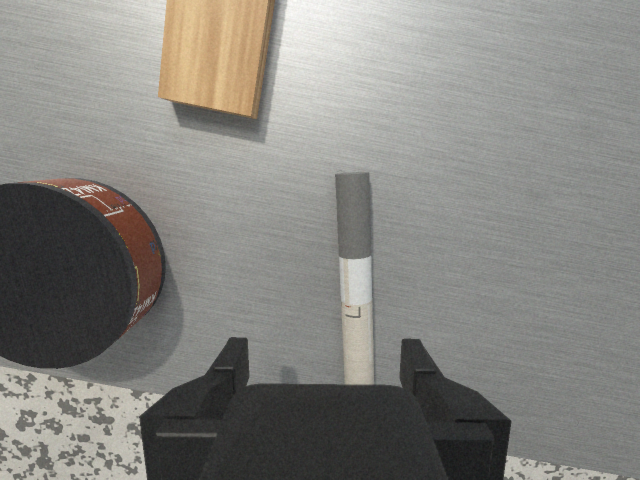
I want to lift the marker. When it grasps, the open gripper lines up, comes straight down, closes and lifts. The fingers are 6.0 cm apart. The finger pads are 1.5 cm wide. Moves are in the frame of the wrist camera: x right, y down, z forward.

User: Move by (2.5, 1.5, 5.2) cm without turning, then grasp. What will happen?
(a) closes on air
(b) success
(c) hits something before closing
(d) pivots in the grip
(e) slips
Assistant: b
